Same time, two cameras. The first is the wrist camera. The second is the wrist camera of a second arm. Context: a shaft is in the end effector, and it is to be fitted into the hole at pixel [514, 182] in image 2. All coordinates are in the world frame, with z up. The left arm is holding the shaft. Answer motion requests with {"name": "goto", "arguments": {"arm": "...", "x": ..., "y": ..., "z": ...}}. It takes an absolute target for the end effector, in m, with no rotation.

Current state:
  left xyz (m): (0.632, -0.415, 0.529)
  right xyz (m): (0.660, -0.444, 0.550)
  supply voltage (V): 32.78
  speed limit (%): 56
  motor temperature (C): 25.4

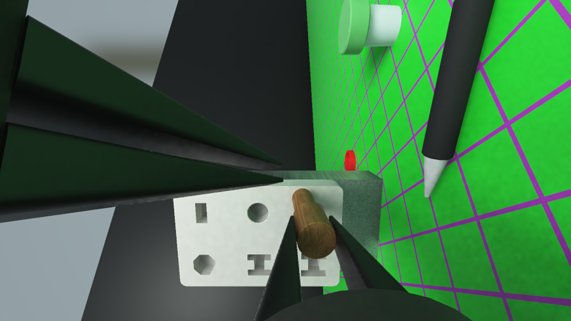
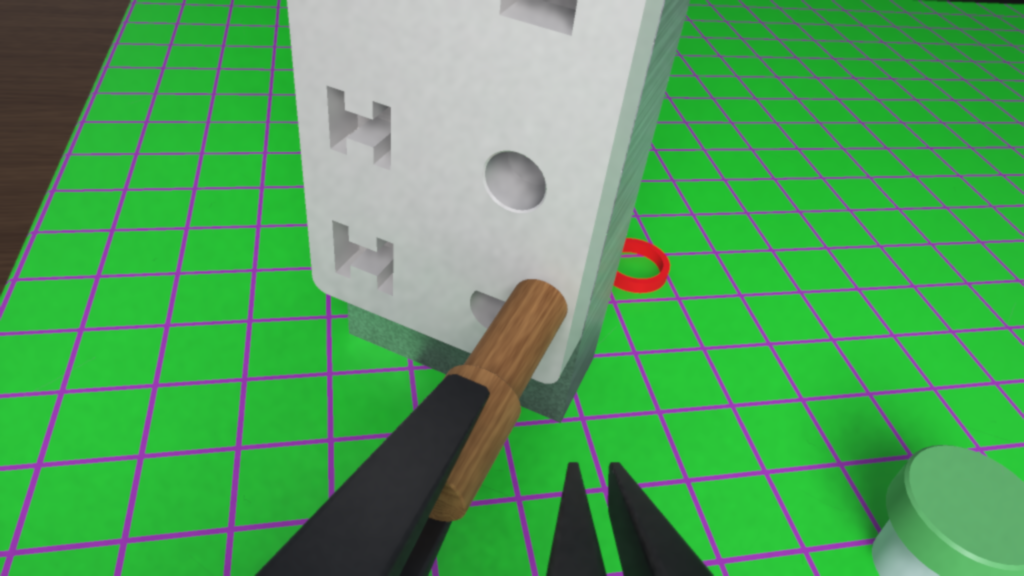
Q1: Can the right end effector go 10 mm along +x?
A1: {"name": "goto", "arguments": {"arm": "right", "x": 0.670, "y": -0.444, "z": 0.550}}
